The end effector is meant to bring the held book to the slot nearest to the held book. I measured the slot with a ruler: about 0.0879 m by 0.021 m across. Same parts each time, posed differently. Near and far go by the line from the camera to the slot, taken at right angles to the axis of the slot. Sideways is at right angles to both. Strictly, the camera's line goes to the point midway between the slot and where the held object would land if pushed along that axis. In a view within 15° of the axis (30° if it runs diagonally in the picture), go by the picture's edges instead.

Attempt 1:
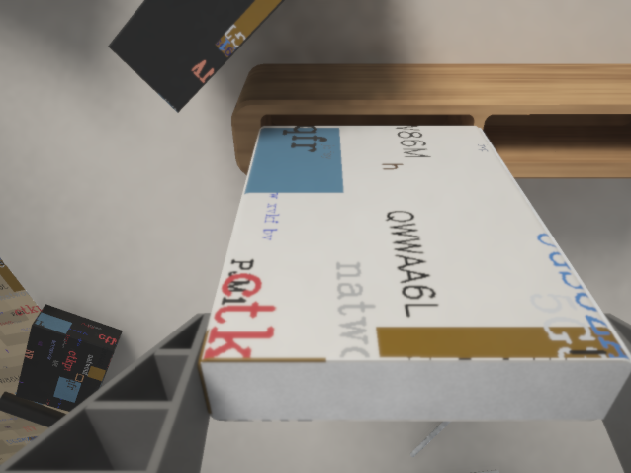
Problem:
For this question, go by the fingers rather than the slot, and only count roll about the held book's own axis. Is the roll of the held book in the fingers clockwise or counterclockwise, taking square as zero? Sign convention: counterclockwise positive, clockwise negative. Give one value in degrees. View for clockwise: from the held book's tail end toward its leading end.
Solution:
0
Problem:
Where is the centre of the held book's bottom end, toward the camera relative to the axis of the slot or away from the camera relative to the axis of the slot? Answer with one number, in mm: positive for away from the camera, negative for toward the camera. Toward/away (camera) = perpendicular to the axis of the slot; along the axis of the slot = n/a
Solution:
0
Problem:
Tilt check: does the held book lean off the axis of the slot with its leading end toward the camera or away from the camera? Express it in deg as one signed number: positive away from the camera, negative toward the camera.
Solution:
0
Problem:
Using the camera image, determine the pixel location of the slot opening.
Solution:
(366, 139)
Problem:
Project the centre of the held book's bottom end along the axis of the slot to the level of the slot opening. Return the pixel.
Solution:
(366, 139)

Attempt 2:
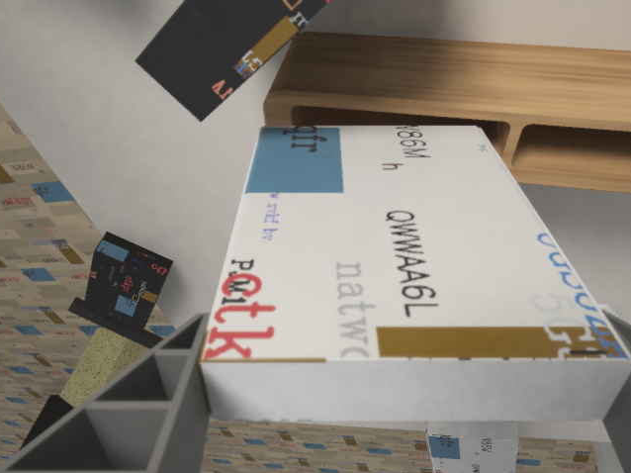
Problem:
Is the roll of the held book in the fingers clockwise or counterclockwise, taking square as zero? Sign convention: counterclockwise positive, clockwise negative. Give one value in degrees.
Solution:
0
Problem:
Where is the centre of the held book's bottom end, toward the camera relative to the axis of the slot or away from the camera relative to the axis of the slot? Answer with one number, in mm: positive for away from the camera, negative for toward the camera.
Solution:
+1
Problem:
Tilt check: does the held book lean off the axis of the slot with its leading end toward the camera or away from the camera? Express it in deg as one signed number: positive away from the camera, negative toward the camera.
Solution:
+13
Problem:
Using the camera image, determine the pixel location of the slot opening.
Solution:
(395, 136)
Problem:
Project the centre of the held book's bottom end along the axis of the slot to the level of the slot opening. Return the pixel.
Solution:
(371, 134)

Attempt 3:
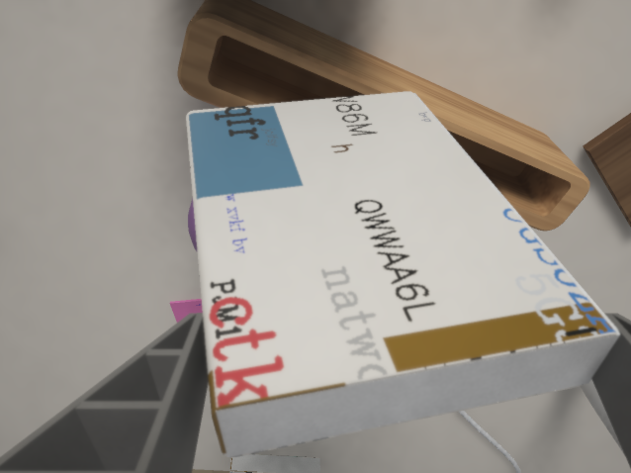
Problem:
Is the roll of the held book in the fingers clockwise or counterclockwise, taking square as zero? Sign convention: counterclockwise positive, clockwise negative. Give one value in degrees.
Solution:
-1
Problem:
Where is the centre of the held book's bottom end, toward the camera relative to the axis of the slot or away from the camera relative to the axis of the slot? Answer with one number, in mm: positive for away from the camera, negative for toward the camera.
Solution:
-1
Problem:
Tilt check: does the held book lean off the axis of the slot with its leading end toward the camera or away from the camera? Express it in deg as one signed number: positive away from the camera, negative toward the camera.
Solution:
-5
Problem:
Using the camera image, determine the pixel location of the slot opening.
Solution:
(312, 99)
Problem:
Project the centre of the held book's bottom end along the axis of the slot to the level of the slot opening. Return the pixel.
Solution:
(303, 97)

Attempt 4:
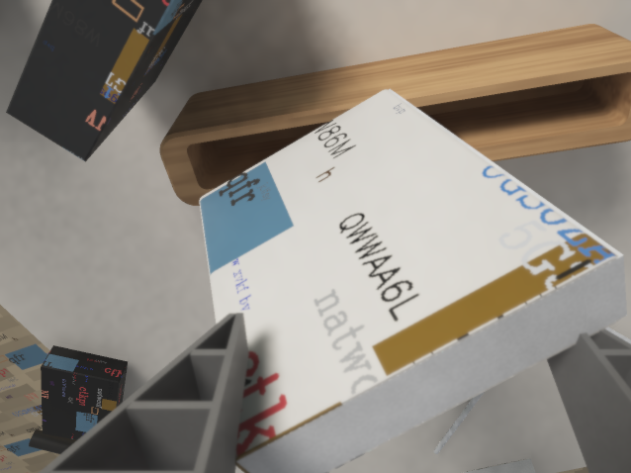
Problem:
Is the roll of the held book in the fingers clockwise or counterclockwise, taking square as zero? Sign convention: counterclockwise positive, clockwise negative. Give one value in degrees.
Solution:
+26
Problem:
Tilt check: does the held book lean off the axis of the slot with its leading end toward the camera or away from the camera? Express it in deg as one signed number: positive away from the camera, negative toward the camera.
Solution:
+4
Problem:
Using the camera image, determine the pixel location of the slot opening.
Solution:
(292, 152)
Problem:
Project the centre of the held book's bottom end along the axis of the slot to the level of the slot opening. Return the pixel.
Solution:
(303, 153)

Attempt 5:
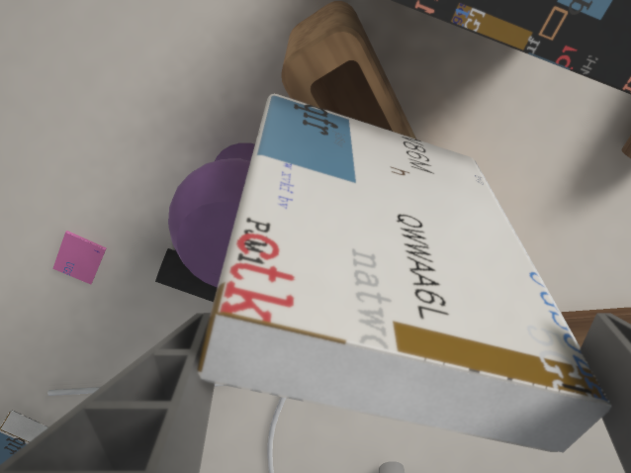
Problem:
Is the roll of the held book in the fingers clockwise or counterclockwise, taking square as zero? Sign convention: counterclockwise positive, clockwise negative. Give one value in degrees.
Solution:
-18
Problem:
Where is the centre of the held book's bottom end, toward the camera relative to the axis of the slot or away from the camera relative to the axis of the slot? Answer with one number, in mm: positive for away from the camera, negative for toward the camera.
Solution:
-11
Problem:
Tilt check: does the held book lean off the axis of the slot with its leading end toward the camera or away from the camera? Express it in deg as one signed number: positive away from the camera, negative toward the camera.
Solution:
0
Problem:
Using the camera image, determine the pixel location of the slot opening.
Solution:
(381, 165)
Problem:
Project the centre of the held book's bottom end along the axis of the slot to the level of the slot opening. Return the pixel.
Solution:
(366, 142)

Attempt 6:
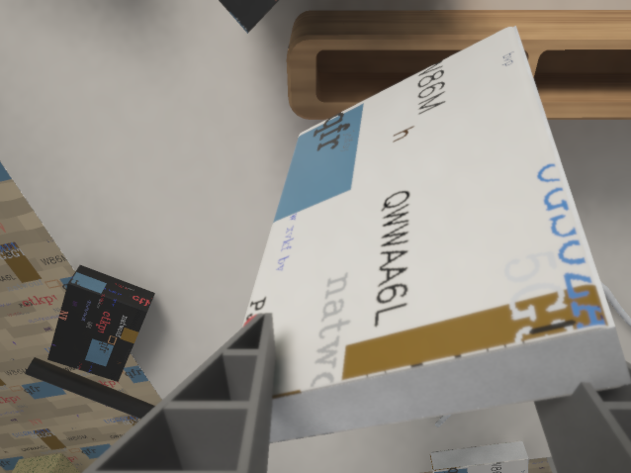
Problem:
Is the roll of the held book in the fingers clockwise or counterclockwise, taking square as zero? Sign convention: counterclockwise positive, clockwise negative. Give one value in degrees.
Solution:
+32
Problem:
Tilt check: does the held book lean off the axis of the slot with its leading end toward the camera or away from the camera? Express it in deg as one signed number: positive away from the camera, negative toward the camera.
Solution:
-4
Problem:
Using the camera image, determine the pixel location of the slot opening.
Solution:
(419, 76)
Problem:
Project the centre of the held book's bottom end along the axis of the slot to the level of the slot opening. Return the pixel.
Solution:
(395, 83)
